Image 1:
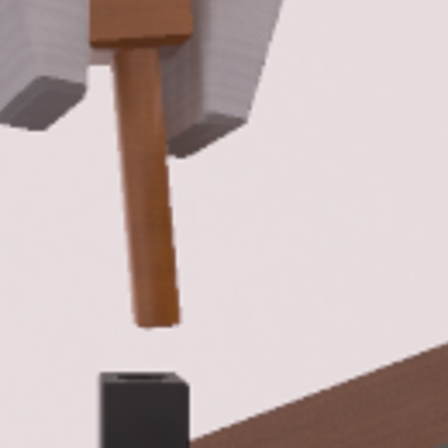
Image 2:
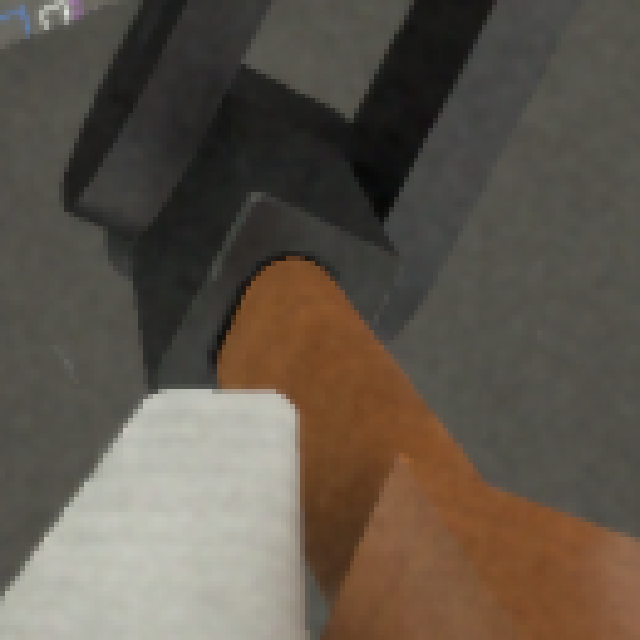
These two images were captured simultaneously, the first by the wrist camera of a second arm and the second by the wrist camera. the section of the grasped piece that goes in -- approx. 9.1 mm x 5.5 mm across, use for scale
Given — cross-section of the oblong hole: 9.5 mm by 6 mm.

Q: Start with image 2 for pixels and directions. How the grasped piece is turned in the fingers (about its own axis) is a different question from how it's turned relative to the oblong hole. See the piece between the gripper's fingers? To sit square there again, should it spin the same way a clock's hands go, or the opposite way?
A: It should spin the opposite way to a clock's hands, by 23°.
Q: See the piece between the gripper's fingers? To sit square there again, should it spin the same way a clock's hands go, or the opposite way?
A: It should spin the opposite way to a clock's hands, by 23°.
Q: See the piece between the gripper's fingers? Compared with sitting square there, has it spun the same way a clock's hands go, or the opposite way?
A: It has spun the same way as a clock's hands, by 23°.
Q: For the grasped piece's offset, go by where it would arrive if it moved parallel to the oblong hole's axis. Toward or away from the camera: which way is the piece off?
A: Toward the camera
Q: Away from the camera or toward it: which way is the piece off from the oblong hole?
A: toward
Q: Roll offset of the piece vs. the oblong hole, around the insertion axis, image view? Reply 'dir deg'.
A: ccw 4
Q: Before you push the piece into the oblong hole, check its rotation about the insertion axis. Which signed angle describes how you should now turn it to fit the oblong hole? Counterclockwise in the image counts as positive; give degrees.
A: -4°
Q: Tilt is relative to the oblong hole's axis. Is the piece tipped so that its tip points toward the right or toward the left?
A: Its tip points toward the left.
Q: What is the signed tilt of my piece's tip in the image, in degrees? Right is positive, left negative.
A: -6°
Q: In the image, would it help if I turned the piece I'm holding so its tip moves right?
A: Yes
